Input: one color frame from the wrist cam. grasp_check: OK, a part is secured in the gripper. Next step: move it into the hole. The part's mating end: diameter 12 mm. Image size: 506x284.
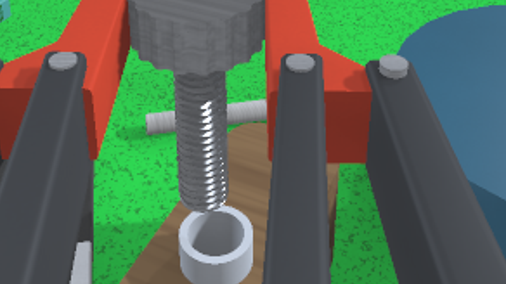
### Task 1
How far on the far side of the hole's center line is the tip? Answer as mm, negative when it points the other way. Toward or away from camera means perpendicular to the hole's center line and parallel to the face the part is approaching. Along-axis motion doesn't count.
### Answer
+4
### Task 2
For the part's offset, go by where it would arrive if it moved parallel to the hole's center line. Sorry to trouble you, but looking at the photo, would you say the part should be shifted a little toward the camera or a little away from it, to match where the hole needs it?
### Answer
toward
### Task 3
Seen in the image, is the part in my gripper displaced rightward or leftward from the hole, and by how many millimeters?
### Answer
Leftward, 3 mm
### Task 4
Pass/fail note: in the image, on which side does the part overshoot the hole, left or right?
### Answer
Left
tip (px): (203, 195)
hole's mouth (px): (215, 232)
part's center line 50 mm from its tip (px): (197, 12)
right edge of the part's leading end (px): (227, 194)
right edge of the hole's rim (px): (244, 231)
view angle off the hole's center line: 43 degrees
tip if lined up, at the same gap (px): (215, 206)
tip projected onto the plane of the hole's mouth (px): (204, 220)
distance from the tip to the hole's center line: 5 mm
